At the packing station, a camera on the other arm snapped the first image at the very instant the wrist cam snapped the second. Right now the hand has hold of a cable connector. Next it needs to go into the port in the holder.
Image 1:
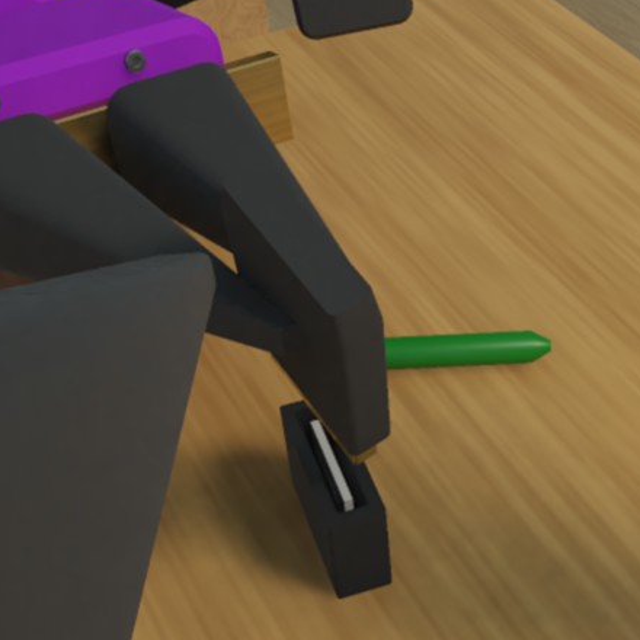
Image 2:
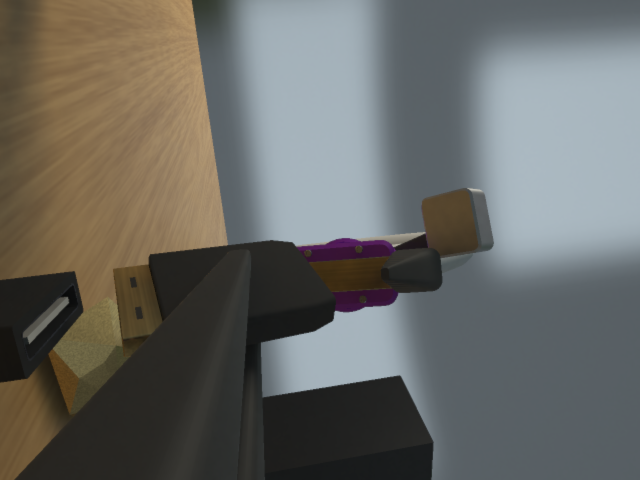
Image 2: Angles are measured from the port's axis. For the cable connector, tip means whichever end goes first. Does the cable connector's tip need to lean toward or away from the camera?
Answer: It needs to lean away from the camera.

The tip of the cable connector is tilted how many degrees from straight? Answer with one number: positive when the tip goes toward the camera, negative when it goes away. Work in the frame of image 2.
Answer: +16°

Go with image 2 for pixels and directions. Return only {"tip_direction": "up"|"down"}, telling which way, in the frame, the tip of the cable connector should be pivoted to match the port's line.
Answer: {"tip_direction": "up"}
